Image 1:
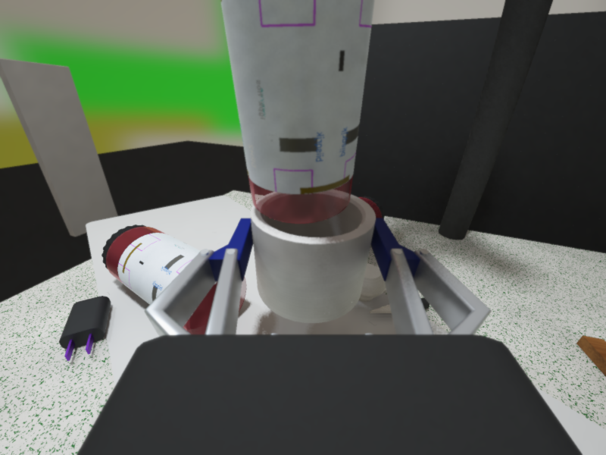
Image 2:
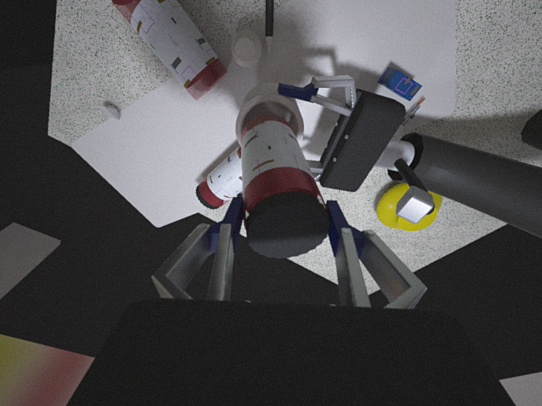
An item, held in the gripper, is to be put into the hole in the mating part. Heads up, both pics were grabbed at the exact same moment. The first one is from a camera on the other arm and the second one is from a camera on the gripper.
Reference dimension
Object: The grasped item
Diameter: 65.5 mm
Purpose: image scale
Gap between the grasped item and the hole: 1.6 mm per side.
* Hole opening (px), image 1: (312, 209)
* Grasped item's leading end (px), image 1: (301, 196)
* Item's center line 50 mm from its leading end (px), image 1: (299, 118)
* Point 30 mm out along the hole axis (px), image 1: (314, 166)
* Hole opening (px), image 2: (269, 131)
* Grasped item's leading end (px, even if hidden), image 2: (267, 140)
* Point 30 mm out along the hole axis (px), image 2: (269, 141)
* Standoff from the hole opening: 9 mm
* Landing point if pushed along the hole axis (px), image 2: (267, 137)
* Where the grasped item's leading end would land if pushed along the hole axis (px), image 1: (300, 208)
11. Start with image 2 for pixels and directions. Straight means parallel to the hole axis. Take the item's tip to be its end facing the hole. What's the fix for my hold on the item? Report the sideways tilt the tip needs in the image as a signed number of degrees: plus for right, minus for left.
6°
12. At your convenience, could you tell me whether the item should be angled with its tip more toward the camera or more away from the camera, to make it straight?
Away
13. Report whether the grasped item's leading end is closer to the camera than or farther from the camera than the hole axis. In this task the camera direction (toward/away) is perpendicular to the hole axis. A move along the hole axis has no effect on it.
Farther
